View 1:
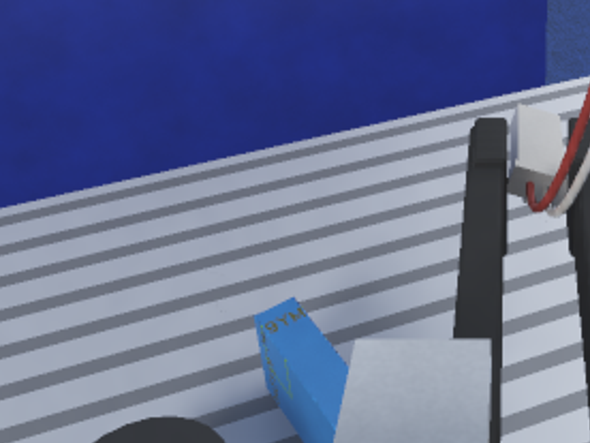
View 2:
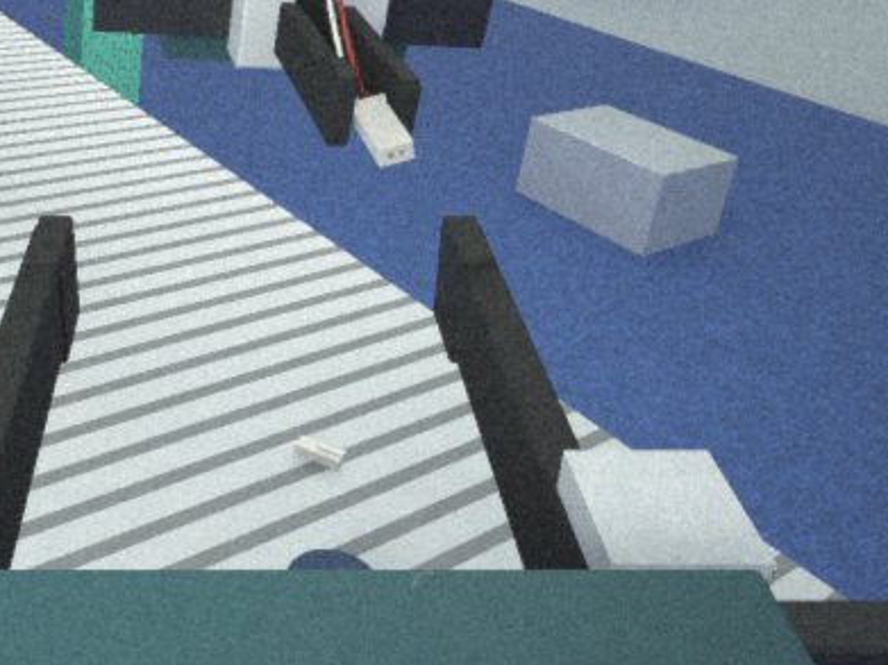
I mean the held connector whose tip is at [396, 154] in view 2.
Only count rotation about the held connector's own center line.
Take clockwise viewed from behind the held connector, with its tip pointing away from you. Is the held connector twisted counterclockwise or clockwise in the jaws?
clockwise
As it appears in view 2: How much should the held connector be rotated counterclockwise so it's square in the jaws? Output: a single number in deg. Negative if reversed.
-18.2
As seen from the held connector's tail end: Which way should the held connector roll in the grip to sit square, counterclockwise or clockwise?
counterclockwise
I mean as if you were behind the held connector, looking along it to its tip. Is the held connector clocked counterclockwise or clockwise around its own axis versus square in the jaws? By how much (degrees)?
clockwise, 18.2 degrees
